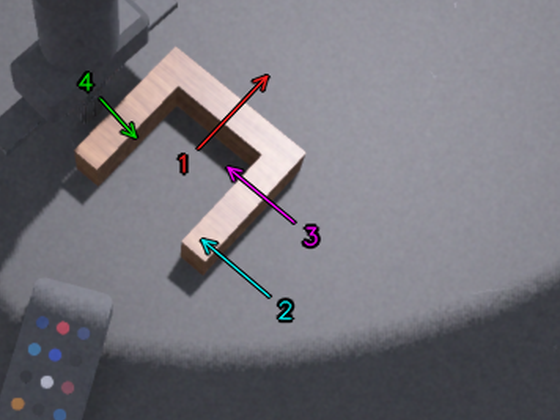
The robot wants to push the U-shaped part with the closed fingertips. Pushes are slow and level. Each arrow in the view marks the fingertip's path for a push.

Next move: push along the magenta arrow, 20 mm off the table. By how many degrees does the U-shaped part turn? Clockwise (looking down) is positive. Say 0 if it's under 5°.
0
